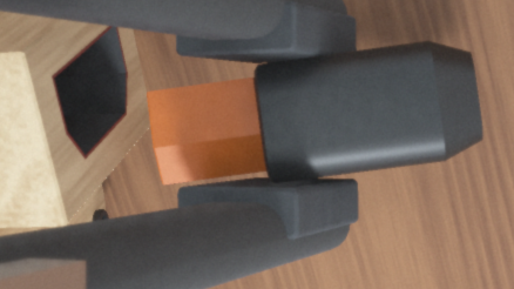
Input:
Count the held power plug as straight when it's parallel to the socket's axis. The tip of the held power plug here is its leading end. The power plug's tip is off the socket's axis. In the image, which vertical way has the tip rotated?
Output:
Down

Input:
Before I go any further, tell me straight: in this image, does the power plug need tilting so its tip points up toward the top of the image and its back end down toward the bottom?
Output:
Yes

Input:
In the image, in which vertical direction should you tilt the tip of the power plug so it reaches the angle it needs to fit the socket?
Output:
Up

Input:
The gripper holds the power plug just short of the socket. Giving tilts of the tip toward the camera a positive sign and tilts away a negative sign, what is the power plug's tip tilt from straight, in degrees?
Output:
+12.6°

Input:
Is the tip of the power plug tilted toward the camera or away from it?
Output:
toward

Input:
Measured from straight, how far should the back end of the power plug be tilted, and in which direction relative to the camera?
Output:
12.6°, toward the camera

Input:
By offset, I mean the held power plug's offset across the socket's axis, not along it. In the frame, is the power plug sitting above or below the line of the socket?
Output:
Below

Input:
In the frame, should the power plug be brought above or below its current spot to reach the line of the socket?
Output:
Above

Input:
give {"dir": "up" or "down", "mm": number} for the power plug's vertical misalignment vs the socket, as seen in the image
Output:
{"dir": "down", "mm": 8.0}

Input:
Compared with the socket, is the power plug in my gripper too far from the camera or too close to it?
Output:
It's too far from the camera.

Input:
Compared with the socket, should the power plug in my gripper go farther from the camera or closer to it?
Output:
It should go closer to the camera.

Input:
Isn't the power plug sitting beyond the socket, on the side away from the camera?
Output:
Yes
